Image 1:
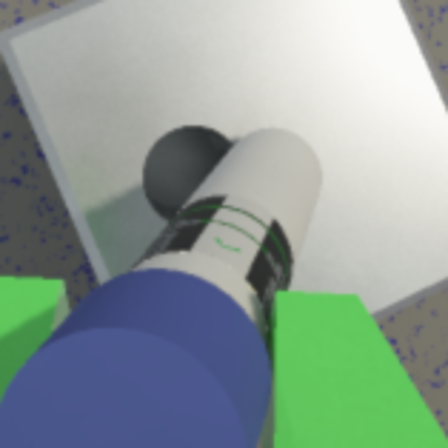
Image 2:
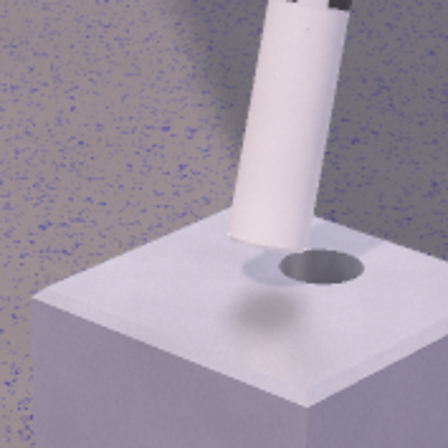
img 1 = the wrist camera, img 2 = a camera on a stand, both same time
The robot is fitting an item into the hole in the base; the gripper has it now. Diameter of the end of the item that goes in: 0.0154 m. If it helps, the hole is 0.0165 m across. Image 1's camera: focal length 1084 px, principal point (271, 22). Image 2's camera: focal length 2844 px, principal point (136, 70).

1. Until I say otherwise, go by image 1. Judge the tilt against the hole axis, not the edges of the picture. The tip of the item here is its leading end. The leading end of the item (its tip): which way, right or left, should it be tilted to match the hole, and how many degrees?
Left, 15°

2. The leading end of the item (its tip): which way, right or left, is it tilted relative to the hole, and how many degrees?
Right, 15°

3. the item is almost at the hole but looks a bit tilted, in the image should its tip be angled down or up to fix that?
its tip should be angled down.
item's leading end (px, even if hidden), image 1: (273, 175)
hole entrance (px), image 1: (193, 176)
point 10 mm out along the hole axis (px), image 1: (198, 179)
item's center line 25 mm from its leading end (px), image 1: (251, 214)
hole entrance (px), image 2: (321, 266)
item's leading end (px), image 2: (266, 245)
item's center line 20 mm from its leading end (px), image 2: (284, 141)
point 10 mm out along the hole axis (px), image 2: (322, 218)
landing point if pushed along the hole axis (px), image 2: (265, 278)
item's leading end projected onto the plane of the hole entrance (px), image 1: (267, 173)

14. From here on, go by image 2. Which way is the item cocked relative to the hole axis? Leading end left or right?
left
